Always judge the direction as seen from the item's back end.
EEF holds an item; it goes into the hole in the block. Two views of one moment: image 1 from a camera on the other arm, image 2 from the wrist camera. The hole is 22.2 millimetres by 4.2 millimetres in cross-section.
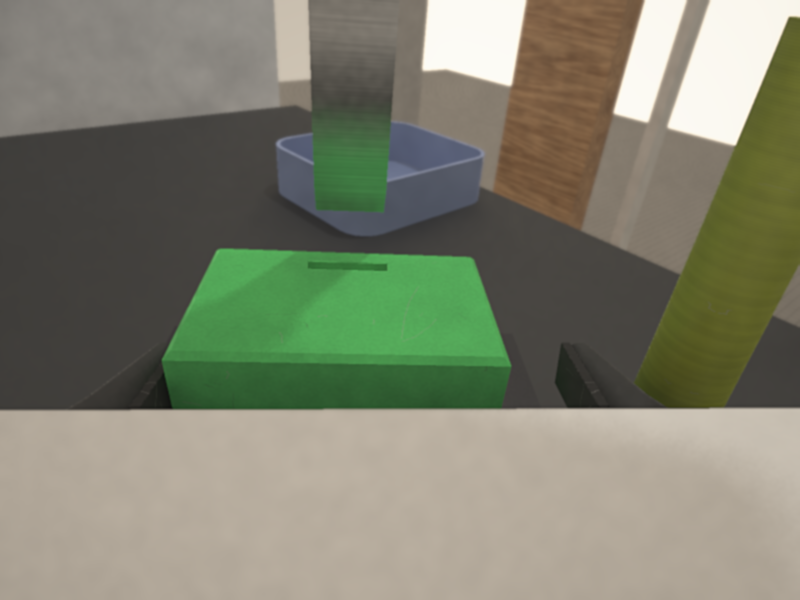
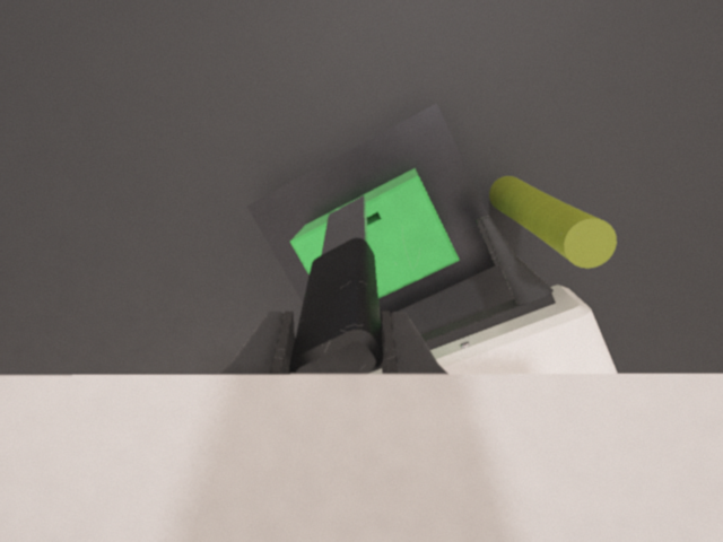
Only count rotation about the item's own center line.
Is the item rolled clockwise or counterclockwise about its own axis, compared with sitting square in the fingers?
Counterclockwise
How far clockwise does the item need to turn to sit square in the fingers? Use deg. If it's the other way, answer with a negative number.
29.9
